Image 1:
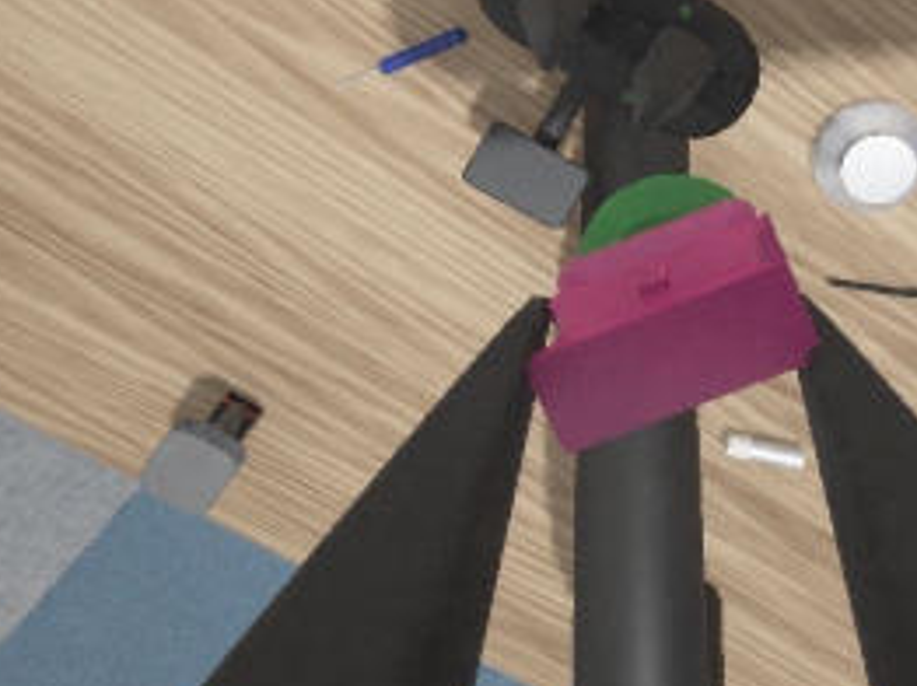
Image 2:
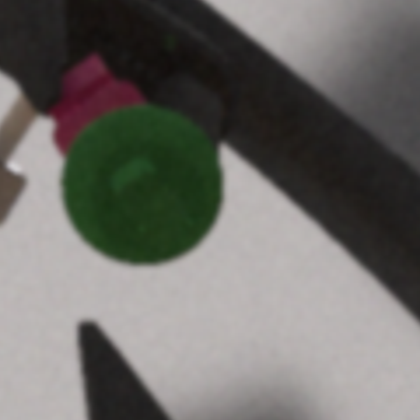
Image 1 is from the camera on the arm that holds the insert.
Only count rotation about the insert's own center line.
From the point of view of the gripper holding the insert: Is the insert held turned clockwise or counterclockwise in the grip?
Counterclockwise
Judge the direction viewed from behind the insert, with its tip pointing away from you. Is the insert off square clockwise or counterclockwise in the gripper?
Counterclockwise
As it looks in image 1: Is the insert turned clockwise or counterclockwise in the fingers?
Counterclockwise
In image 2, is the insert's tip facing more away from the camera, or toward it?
Toward
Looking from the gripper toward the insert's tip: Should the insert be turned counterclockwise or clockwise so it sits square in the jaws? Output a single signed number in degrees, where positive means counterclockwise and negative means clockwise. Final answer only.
-22
